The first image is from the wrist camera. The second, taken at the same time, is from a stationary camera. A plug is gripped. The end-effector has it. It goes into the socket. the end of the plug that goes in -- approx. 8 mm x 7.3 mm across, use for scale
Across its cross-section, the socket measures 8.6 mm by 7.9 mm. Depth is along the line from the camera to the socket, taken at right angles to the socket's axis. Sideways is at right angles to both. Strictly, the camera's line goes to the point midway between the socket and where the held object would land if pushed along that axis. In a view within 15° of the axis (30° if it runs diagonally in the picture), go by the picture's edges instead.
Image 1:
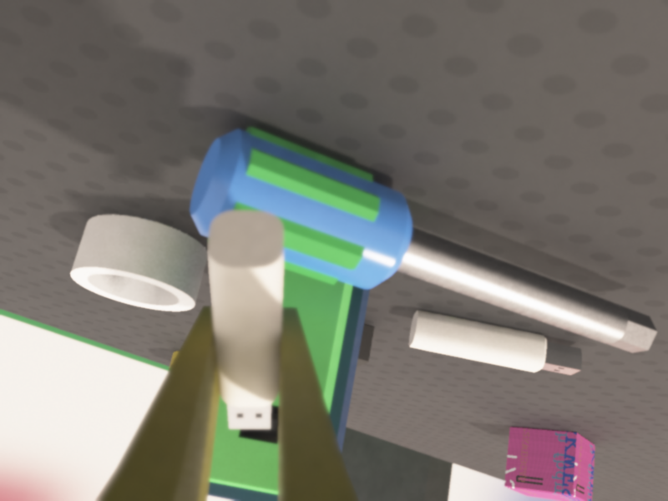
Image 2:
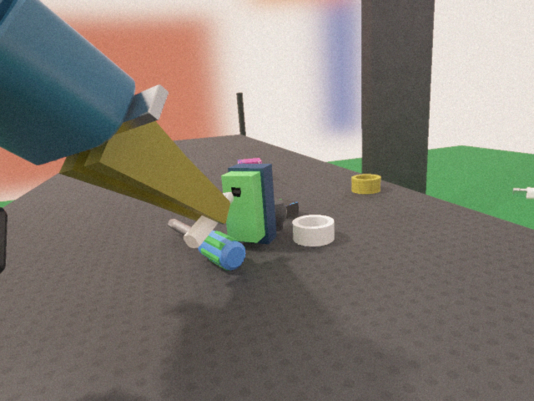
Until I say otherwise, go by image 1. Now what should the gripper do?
Tilt the plug's tail end 8° left and 18° down in the image, pivoting on its tip. Roll it 12° clockwise, as seen from its tail end. Then push it straight in.
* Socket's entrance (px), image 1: (261, 422)
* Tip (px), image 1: (250, 412)
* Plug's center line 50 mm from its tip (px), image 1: (246, 251)
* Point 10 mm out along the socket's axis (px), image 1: (253, 414)
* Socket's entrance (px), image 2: (236, 192)
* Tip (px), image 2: (229, 196)
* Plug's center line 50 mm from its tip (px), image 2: (193, 238)
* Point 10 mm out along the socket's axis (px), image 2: (230, 195)
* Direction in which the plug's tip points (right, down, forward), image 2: [0.40, -0.58, 0.71]
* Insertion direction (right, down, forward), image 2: [0.37, -0.27, 0.89]
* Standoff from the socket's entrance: 12.4 mm
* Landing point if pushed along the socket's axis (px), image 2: (236, 192)
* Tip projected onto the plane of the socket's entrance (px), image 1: (260, 421)
